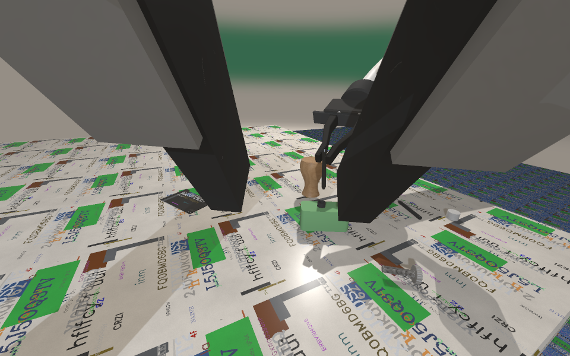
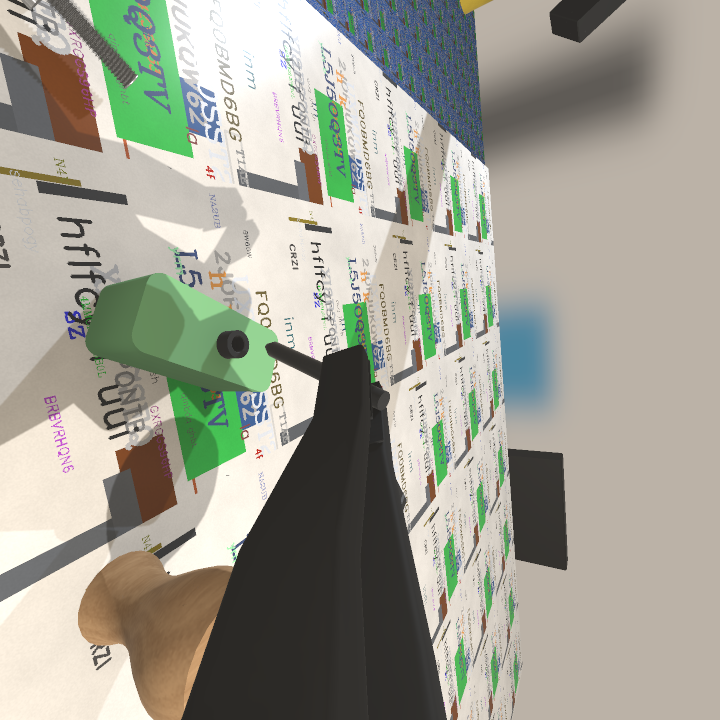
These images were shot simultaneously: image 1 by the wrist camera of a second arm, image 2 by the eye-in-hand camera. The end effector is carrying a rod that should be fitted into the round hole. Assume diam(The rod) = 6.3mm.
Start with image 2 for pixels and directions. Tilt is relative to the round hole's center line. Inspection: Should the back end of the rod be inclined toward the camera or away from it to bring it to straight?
The back end should be inclined 8° away from the camera.
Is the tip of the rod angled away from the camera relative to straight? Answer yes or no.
yes
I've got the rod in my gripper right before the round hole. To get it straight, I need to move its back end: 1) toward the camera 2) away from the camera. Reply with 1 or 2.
2
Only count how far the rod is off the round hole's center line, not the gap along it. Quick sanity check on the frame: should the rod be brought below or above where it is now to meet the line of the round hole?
Above
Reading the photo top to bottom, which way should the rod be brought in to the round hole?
Toward the top
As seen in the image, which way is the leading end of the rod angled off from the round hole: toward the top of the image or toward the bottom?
top
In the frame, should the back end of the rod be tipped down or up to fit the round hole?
up
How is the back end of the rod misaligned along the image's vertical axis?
Tilted down
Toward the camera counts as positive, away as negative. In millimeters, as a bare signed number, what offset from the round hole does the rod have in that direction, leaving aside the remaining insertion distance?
2
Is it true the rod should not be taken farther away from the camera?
No
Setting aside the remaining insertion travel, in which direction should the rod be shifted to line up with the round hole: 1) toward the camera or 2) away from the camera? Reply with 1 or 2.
2
